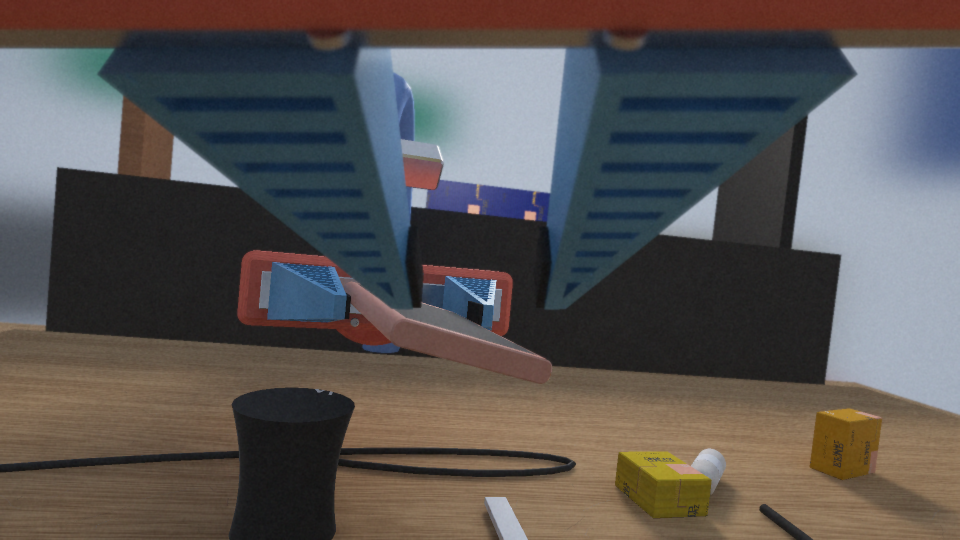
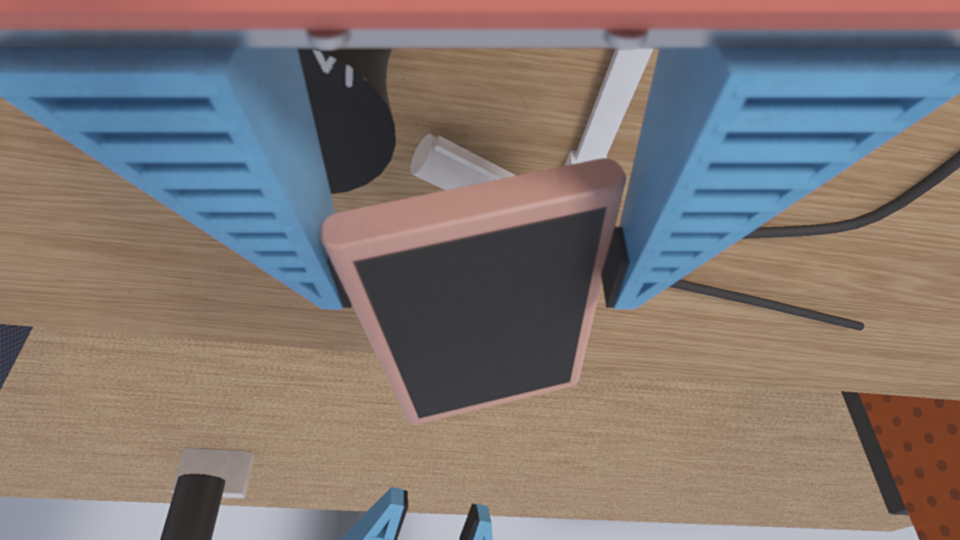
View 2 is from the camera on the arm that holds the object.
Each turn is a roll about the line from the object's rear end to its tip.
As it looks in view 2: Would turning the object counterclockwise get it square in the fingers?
no

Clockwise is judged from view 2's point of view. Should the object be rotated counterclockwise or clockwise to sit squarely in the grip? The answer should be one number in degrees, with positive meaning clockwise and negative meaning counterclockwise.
13.0
